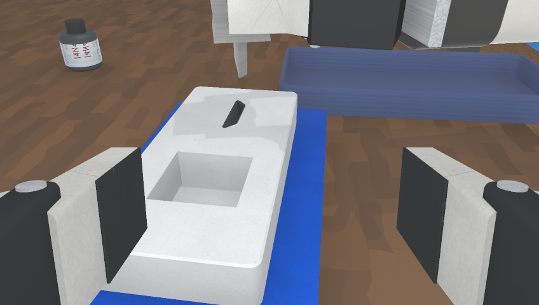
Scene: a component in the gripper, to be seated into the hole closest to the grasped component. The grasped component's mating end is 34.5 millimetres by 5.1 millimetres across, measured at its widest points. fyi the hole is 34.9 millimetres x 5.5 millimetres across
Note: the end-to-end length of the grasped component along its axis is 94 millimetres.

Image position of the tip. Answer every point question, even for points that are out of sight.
[240, 67]

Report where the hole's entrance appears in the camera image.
[235, 113]

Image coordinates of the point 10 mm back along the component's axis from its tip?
[240, 50]

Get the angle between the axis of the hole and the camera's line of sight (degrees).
64

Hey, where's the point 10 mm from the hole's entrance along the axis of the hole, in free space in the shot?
[234, 97]

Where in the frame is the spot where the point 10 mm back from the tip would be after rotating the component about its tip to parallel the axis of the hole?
[240, 50]

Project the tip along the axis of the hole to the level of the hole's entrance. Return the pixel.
[242, 110]

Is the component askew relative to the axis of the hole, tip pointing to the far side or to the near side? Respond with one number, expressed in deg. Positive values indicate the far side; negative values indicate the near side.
0

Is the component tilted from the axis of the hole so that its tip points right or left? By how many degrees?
0°

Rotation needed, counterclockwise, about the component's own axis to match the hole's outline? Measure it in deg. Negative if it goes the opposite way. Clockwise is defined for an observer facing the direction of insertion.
-17

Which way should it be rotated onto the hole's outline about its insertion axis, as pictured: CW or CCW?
CW

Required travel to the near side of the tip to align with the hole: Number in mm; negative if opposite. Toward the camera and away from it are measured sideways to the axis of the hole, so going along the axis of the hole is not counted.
3.9

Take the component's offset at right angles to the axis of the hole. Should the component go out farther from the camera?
No
